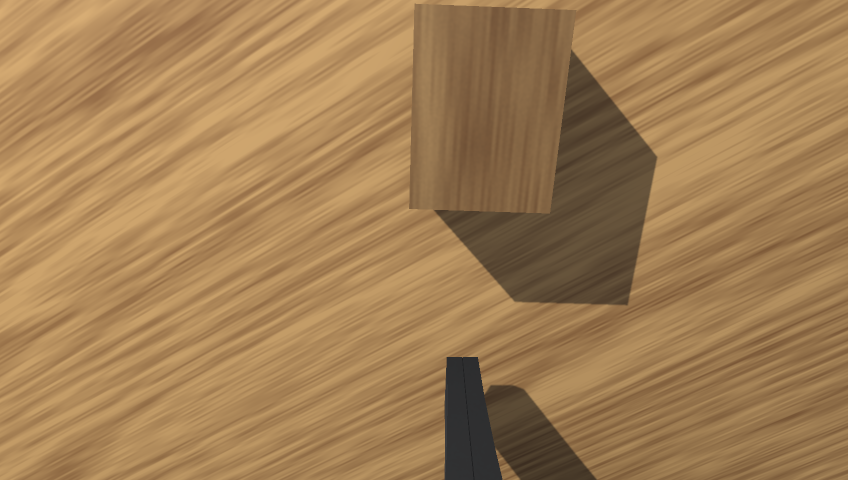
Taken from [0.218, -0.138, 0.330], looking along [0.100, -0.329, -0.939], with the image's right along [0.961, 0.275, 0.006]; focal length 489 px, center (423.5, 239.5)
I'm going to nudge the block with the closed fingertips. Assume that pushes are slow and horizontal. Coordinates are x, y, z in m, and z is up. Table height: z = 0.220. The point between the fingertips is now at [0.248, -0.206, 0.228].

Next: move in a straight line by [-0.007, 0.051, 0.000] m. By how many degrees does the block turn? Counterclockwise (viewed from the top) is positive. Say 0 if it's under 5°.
7

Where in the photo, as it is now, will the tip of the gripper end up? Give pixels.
[500, 176]

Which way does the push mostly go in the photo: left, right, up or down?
up

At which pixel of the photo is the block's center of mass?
[480, 110]

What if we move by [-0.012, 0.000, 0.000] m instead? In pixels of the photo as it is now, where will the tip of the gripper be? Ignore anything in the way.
[413, 366]

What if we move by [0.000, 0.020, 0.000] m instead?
[485, 308]
